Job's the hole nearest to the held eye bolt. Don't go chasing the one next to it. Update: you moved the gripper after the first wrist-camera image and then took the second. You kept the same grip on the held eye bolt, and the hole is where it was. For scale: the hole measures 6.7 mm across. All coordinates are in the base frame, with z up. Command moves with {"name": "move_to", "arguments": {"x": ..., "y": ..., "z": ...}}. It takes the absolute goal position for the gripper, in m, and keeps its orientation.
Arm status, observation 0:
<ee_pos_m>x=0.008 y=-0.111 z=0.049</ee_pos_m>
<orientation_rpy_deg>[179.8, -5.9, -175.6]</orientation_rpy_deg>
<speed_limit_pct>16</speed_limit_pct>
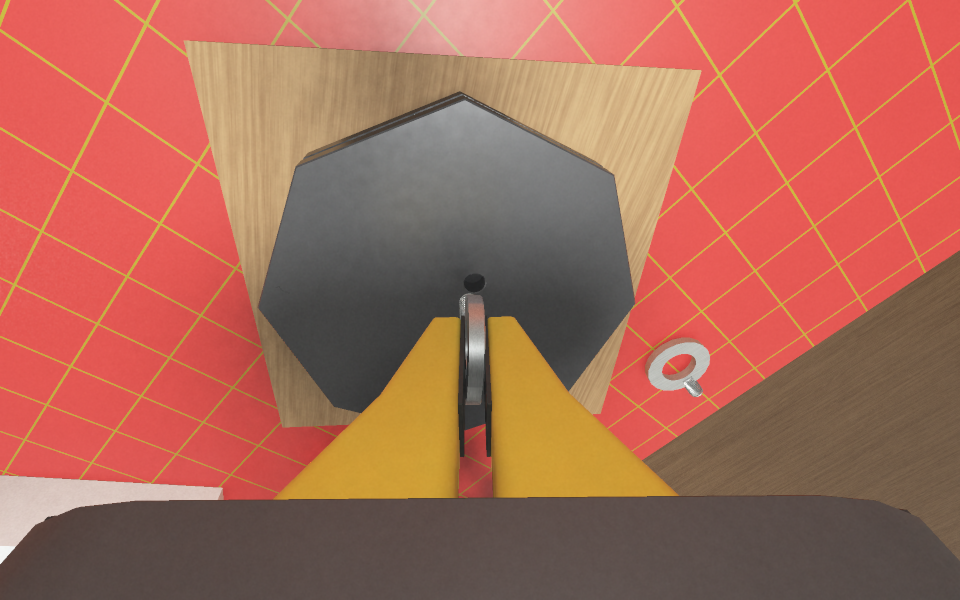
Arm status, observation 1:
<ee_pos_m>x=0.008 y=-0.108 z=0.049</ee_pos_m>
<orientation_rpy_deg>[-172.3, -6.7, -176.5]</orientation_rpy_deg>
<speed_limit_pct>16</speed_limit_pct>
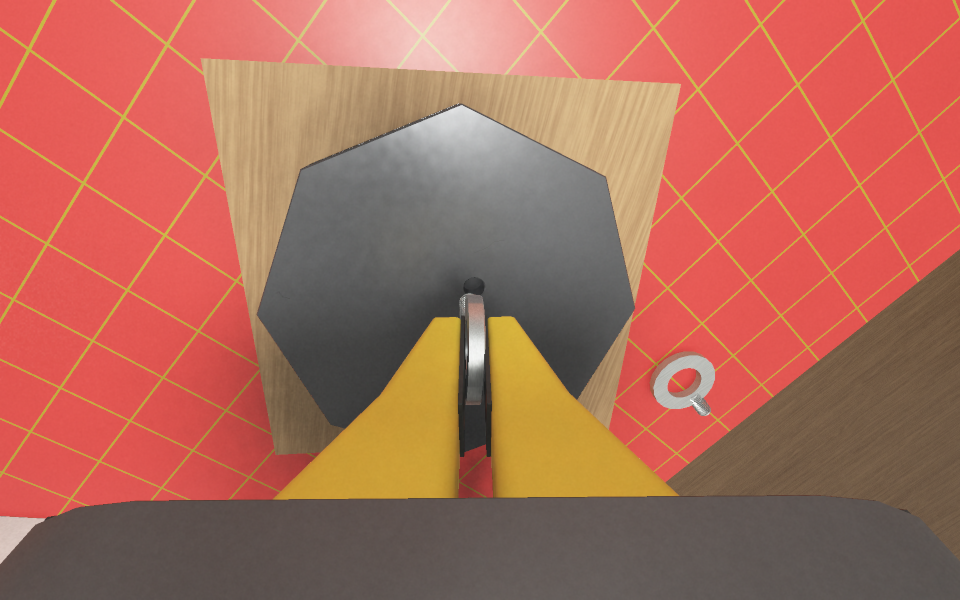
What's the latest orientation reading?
[-172.3, -6.7, -176.5]
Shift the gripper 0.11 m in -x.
{"name": "move_to", "arguments": {"x": -0.102, "y": -0.108, "z": 0.049}}
